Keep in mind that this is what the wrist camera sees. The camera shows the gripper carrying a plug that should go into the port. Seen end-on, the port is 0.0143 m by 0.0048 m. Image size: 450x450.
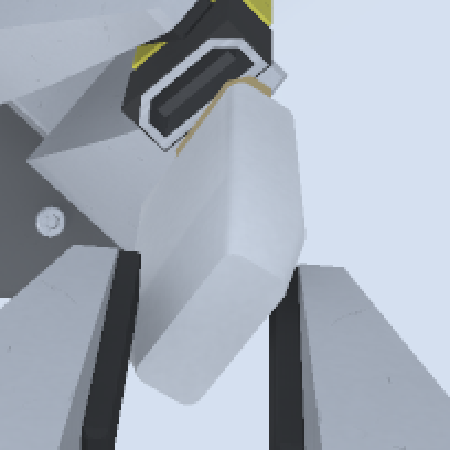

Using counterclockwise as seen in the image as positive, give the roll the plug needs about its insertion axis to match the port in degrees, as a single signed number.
-13.1
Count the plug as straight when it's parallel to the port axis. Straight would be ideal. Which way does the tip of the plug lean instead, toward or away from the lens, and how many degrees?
Away from the lens, 1.9°
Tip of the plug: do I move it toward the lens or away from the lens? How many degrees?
Toward the lens, 1.9°
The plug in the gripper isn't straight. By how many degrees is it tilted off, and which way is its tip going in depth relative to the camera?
1.9°, tip away from the camera
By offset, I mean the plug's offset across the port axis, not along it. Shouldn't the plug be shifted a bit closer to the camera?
Yes
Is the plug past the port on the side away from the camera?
Yes
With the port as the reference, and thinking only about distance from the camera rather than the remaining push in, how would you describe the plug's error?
Further from the camera than the target
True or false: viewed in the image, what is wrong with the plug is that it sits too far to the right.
True
